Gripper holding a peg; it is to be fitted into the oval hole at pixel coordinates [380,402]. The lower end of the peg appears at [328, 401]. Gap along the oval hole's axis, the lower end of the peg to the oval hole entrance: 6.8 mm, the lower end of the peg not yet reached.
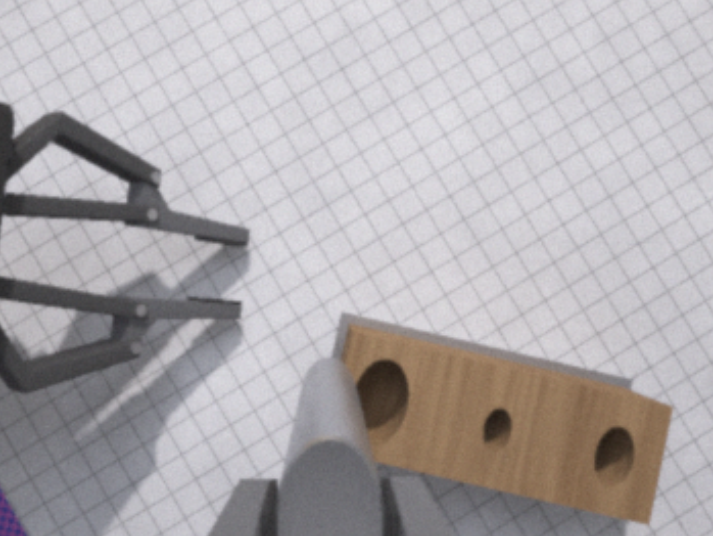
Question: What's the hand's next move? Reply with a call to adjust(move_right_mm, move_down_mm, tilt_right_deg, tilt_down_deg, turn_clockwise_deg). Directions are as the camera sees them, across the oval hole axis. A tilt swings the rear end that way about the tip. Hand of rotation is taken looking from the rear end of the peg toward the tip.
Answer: adjust(20.2, 1.6, 0, 0, 14)

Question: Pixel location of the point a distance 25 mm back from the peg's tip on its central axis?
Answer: [329, 413]

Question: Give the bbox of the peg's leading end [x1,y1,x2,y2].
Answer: [302, 358, 355, 443]

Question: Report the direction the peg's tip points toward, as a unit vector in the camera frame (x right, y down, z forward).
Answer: [-0.01, 0.05, 1.00]

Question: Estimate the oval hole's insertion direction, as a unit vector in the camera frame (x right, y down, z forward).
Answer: [-0.01, 0.05, 1.00]

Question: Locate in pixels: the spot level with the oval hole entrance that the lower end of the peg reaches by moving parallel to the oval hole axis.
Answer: [328, 398]

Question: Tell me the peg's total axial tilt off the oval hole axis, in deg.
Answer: 0
